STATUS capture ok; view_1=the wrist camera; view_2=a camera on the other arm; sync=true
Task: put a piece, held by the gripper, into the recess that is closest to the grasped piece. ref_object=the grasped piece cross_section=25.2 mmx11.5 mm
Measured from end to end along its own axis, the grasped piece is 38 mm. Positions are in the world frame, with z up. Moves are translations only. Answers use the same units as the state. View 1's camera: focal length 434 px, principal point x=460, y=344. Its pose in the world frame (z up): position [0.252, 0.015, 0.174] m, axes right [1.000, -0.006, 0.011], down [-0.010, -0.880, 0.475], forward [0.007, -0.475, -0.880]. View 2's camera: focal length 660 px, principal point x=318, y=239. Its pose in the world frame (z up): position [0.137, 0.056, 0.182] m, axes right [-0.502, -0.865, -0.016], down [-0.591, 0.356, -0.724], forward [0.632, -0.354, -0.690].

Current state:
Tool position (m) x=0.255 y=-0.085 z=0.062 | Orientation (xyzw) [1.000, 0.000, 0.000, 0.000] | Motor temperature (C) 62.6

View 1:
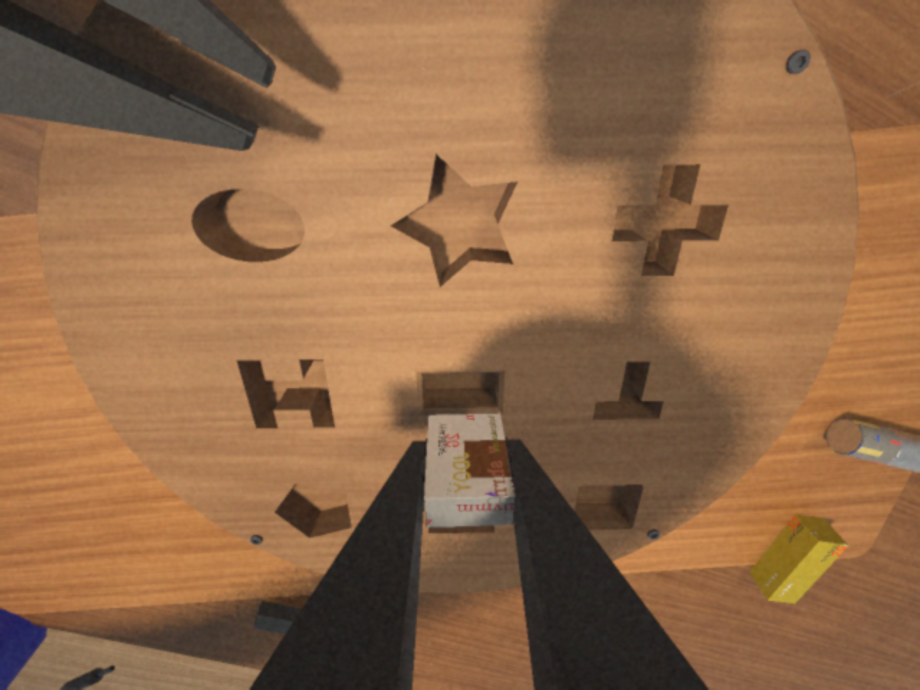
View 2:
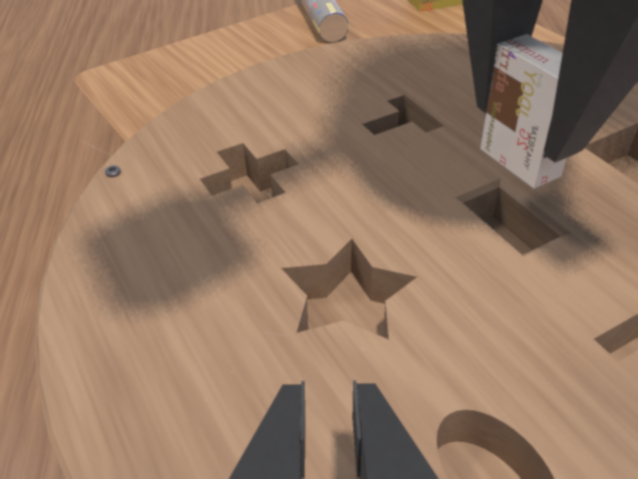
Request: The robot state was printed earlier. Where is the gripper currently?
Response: x=0.255 y=-0.085 z=0.062
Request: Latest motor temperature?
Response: 62.6 C
